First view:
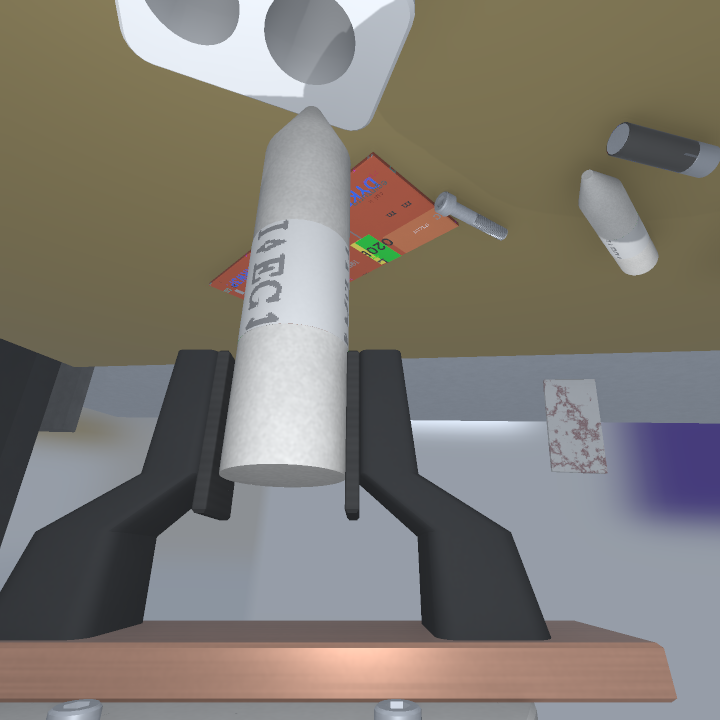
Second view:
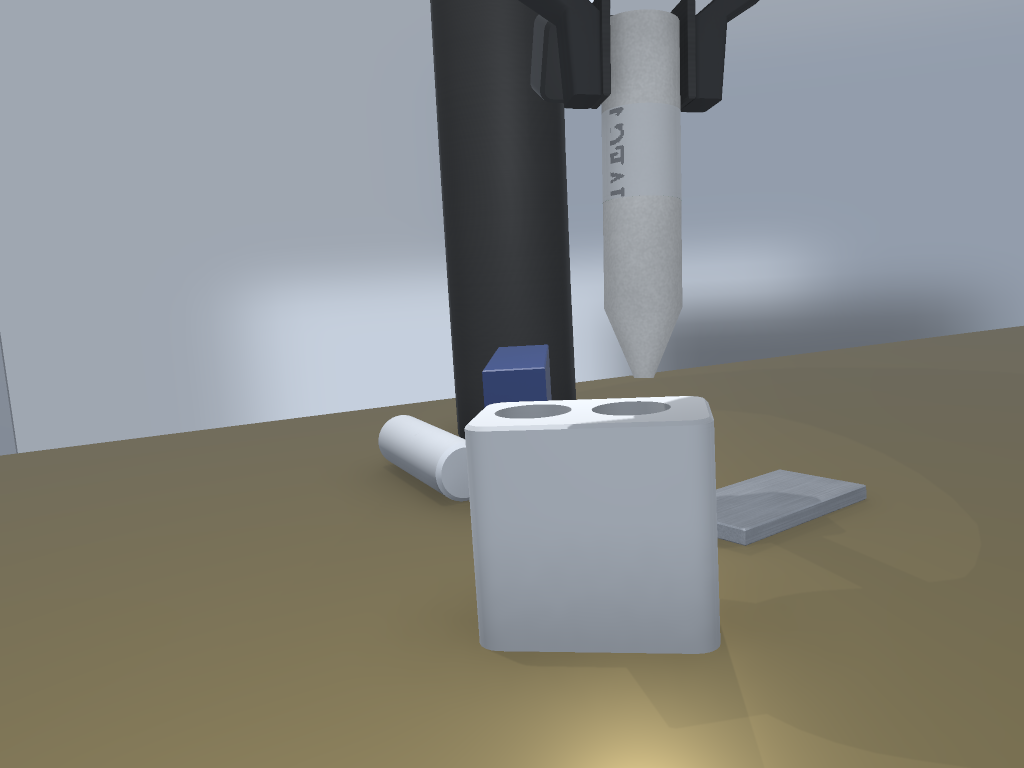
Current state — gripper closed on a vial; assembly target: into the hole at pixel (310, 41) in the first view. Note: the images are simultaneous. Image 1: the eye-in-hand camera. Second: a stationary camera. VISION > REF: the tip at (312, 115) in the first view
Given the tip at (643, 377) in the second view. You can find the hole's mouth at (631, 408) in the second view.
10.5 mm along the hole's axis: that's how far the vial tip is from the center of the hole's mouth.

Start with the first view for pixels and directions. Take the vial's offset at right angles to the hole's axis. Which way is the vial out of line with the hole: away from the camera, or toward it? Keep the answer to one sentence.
It is out of line away from the camera.

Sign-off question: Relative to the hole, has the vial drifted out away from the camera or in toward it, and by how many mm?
Out away from the camera, 12.0 mm

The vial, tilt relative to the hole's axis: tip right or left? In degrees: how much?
2.0° left

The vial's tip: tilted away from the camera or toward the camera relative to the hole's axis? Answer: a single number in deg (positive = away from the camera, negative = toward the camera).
6.5

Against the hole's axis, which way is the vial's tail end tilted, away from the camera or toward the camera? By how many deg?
6.5° toward

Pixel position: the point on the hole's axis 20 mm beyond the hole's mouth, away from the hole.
(301, 97)

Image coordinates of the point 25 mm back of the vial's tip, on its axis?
(307, 180)

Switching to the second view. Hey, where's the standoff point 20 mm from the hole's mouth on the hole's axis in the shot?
(628, 340)

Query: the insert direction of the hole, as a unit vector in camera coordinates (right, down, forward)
[0.06, 0.99, 0.14]

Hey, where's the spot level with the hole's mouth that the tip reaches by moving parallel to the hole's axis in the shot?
(645, 415)

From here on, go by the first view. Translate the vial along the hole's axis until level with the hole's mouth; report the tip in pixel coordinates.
(316, 88)
